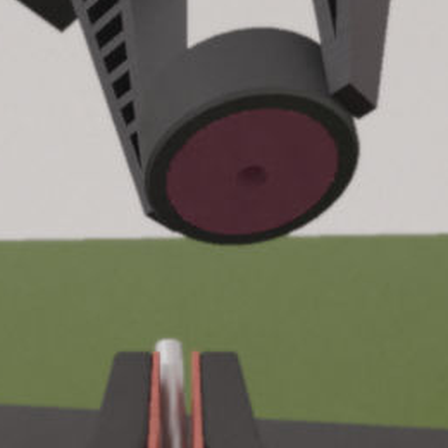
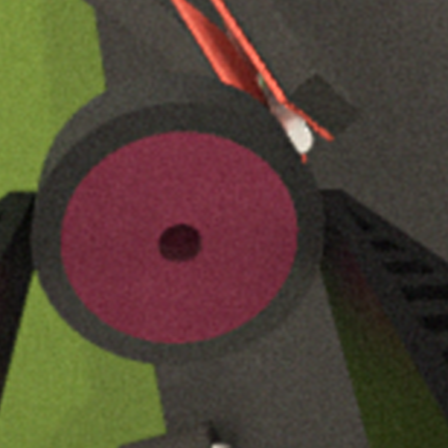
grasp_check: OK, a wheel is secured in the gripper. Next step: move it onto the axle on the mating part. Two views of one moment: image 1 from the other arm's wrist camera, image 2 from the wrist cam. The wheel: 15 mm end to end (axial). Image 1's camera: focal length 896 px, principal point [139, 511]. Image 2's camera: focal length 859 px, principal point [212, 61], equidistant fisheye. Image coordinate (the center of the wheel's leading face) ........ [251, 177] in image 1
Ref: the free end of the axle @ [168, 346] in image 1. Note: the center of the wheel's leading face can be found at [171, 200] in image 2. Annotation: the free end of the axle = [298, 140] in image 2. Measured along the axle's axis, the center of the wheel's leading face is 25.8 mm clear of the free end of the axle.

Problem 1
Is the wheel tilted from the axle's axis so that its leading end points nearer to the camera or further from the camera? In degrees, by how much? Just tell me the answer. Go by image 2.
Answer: Nearer, 2°
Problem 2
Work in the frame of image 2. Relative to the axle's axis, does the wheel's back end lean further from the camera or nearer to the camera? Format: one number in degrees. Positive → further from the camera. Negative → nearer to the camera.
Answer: +2
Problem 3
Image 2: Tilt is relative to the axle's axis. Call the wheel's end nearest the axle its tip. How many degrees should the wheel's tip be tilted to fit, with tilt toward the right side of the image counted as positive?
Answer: 3°
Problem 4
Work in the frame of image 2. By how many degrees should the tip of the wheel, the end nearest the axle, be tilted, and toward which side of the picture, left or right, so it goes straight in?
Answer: 3° to the right
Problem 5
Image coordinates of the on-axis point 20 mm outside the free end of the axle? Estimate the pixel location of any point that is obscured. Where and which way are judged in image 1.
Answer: [162, 258]
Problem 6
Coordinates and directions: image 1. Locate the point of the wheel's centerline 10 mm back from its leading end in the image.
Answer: [244, 137]
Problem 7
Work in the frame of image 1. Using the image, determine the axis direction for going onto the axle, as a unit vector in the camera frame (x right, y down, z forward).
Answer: [0.05, 0.95, -0.32]
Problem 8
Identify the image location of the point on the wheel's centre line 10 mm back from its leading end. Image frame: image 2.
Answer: [177, 229]
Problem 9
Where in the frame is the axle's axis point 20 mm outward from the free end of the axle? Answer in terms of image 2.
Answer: [317, 180]
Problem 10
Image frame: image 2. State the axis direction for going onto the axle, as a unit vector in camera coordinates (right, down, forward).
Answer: [-0.06, -0.23, 0.97]
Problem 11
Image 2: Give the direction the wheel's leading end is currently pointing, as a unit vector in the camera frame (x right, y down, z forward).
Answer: [-0.12, -0.26, 0.96]
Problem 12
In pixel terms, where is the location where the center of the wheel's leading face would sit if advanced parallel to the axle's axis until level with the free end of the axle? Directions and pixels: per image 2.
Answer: [170, 144]
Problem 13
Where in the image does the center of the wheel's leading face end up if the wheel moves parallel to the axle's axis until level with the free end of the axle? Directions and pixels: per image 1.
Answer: [265, 297]
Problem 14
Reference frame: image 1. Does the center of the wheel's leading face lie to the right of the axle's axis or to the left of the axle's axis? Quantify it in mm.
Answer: Right, 19 mm
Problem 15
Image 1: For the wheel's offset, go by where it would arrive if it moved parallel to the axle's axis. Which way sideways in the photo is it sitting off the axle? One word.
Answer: right
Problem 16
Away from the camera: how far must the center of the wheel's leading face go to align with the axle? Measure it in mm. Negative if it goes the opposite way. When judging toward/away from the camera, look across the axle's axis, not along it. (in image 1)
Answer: +14
